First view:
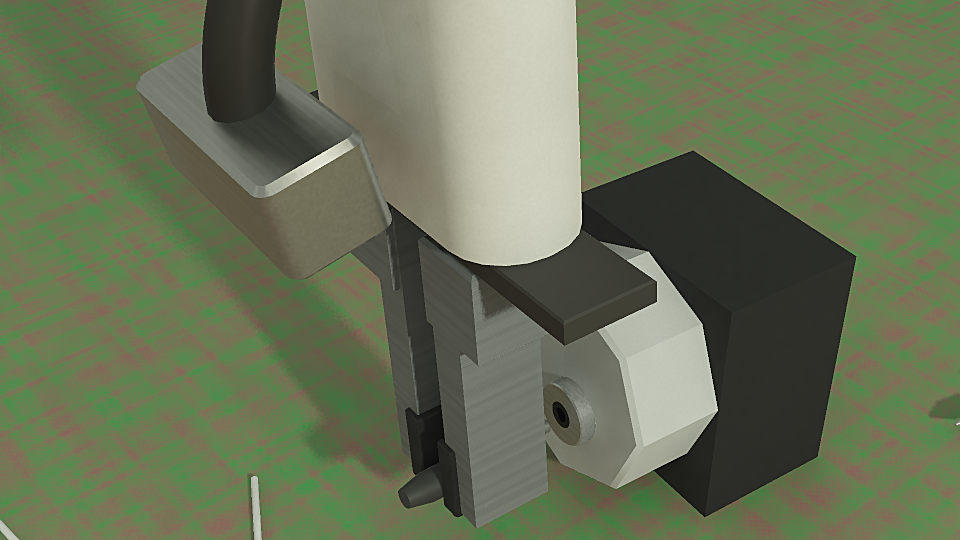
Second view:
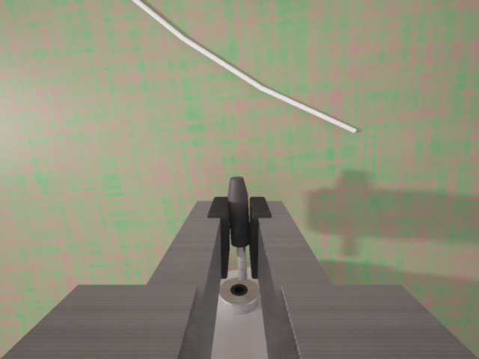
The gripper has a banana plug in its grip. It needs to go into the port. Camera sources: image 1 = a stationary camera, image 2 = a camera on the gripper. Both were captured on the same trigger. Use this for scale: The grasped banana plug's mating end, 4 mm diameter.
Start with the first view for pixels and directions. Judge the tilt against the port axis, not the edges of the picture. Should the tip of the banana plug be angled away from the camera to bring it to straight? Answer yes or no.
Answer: no
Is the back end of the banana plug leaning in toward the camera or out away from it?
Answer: toward
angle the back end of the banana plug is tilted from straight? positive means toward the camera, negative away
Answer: +2°
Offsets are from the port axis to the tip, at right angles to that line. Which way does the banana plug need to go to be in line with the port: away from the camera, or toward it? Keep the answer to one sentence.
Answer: It needs to go toward the camera.
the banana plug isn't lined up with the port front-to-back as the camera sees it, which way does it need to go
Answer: forward, toward the camera
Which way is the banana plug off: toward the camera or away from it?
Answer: Away from the camera, 3 mm.
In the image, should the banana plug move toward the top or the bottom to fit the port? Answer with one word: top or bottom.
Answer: top
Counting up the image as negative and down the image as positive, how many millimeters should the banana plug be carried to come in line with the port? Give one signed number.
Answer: -1 mm
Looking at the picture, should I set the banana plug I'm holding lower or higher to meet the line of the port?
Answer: higher
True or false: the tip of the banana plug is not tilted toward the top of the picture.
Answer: False
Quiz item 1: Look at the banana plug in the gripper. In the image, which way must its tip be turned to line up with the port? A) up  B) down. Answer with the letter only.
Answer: B
